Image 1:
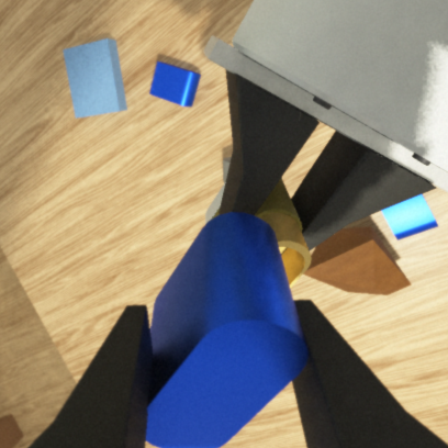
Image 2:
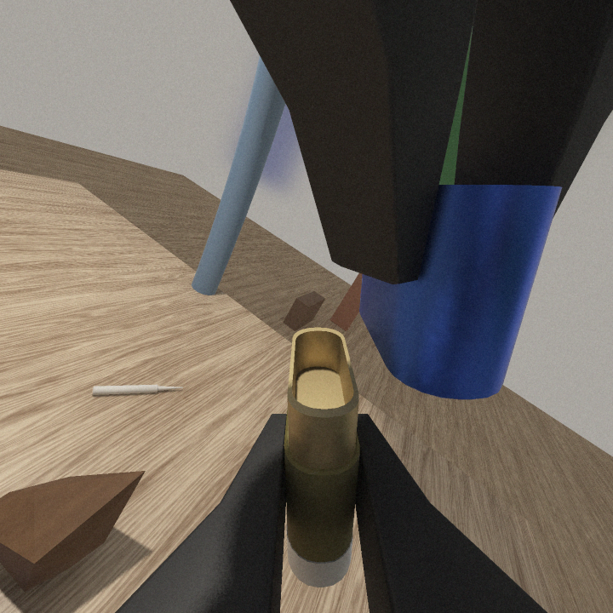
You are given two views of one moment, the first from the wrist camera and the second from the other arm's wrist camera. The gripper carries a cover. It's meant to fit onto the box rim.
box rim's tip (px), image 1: (261, 289)
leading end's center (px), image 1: (212, 277)
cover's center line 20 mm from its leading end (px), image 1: (214, 343)
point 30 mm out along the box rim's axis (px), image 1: (281, 384)
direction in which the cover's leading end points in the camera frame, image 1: [0.01, -0.47, 0.88]
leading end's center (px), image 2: (414, 336)
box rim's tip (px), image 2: (320, 361)
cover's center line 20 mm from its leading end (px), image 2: (428, 249)
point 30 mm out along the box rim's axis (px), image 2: (322, 244)
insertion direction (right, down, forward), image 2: [0.00, 0.93, 0.37]
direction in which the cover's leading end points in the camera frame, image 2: [-0.02, 0.94, 0.35]
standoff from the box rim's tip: 9.9 mm
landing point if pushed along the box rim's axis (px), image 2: (408, 373)
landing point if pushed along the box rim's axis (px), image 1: (210, 252)

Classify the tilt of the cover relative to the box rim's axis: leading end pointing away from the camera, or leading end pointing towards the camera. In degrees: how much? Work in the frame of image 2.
1° towards

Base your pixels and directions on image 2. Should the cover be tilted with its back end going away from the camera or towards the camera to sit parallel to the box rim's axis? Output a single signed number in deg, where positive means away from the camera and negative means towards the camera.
-1

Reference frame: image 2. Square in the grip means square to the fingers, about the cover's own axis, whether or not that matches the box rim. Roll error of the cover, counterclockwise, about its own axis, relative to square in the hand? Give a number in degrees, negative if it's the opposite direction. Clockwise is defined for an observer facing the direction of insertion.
-29

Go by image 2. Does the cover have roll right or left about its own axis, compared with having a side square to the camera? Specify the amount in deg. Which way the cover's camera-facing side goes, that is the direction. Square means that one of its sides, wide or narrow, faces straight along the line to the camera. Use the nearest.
24° right

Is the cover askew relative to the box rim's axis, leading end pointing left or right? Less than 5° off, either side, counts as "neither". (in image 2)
neither

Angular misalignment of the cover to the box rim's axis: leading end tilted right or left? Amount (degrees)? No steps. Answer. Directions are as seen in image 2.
1° left

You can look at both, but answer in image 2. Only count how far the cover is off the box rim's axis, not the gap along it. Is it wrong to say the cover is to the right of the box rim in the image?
No

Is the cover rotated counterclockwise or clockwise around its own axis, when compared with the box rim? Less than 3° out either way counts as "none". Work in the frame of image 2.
none

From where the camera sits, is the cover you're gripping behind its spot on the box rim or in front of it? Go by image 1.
In front

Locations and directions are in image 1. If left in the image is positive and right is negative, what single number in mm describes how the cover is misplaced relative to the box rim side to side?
+13.3 mm

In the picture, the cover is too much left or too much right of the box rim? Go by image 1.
Too much left
